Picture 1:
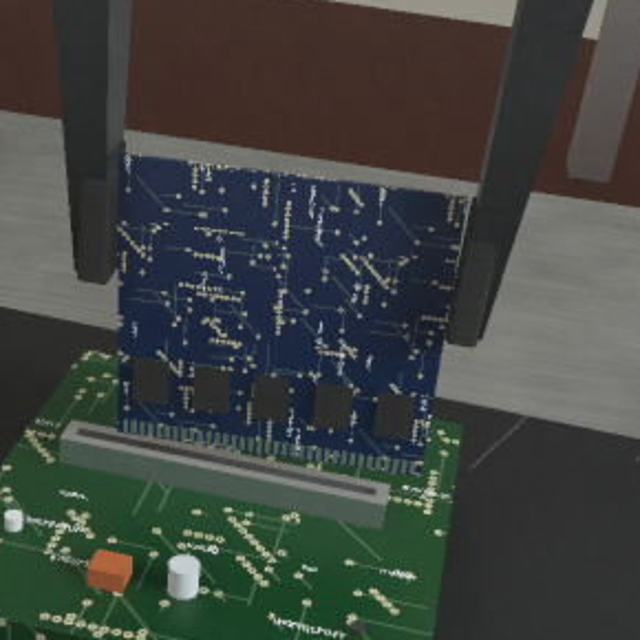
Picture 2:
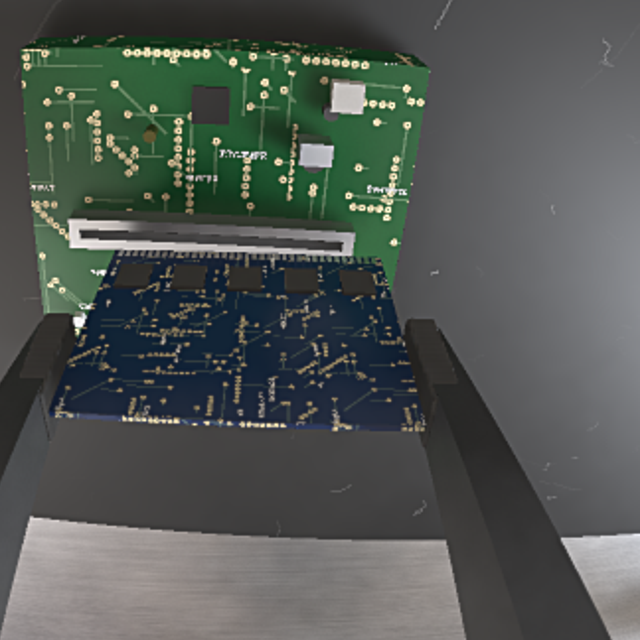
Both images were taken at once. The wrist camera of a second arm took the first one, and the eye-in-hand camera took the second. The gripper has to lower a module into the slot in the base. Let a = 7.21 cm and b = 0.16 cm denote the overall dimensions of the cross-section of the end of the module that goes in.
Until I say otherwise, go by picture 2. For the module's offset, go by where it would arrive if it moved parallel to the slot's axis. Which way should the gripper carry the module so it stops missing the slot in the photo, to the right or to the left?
It should carry it to the left.

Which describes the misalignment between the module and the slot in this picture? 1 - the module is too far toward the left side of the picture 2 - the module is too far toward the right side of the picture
2

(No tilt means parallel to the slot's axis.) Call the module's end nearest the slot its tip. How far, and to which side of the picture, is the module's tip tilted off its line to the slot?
2° to the right

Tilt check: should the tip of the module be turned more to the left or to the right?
left

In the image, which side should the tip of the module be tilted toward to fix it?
Left

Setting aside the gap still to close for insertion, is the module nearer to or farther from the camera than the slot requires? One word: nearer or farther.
farther

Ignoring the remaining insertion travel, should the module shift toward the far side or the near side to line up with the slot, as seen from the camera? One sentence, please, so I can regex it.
It should shift toward the near side.

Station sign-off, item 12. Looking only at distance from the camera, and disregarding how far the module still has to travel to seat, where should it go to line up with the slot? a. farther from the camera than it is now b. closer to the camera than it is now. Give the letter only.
b

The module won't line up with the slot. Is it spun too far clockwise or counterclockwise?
It's spun 2° too far counterclockwise.
